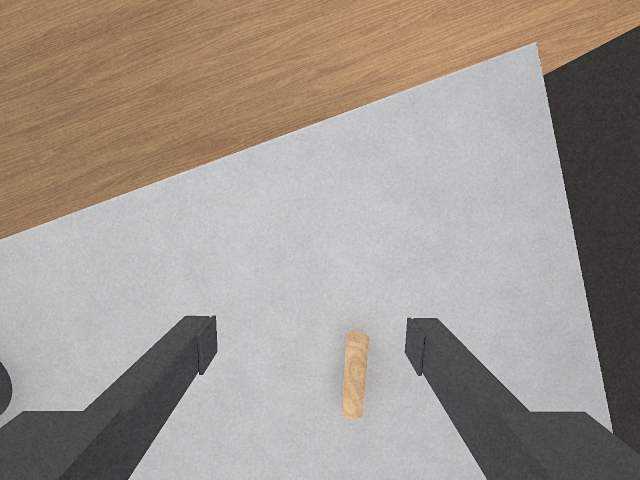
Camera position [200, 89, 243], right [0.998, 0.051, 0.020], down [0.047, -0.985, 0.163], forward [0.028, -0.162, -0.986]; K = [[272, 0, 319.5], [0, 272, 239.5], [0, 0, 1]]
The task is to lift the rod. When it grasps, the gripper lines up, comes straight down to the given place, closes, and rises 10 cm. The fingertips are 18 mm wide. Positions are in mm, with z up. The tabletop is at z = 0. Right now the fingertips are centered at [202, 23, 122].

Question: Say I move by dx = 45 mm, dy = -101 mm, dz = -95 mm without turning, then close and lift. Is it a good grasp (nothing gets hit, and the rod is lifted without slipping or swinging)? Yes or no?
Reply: No

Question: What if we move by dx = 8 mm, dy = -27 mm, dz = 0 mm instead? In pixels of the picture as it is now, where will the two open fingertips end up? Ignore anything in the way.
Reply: [234, 384] and [416, 385]

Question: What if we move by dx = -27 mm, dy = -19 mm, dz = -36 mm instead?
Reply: [193, 330] and [340, 331]
